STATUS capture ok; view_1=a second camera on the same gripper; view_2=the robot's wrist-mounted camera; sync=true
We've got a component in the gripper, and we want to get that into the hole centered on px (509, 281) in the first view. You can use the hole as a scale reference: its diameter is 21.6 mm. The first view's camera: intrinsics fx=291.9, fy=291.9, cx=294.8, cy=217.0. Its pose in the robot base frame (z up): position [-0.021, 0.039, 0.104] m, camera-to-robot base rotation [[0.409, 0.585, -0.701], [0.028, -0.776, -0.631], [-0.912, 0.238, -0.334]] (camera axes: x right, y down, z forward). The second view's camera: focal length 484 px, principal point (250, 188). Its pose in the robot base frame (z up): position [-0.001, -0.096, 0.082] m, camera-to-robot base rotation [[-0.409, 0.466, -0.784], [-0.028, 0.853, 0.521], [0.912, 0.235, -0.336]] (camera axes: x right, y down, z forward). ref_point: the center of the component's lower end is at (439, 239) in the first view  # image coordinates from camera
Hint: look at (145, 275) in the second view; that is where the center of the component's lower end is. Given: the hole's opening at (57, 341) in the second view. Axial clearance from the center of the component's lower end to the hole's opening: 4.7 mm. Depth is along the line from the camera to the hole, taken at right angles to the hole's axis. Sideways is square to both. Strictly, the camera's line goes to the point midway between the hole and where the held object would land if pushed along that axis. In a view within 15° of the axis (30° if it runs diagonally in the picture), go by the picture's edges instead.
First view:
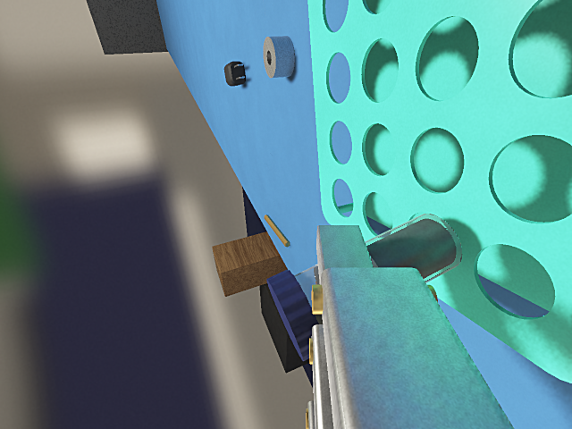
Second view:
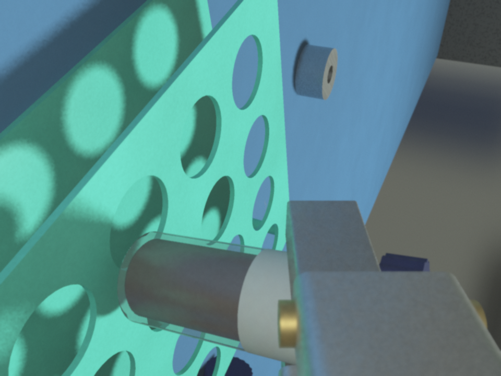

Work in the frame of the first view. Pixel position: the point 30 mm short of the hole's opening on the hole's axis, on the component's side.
(428, 319)

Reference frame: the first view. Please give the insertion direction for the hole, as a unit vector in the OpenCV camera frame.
[0.91, -0.24, 0.33]

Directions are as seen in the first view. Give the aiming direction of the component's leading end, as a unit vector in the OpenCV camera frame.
[0.90, -0.38, 0.23]

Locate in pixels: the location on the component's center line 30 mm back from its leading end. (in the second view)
(273, 302)

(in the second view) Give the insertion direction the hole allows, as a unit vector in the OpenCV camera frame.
[-0.91, -0.24, 0.34]

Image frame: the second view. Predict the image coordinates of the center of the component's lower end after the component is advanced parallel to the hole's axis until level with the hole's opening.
(126, 269)

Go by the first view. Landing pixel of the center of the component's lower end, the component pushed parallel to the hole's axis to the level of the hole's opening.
(449, 235)

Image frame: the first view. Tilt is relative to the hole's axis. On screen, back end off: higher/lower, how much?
Lower, 5°

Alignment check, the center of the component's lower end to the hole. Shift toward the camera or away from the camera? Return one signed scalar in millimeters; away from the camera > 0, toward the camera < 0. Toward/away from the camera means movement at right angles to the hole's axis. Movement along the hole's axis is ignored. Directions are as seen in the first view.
-10.3

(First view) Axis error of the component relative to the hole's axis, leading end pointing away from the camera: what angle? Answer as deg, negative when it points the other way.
-9

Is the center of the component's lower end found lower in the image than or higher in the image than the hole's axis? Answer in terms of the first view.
Higher

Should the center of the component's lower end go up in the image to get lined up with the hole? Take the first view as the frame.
No
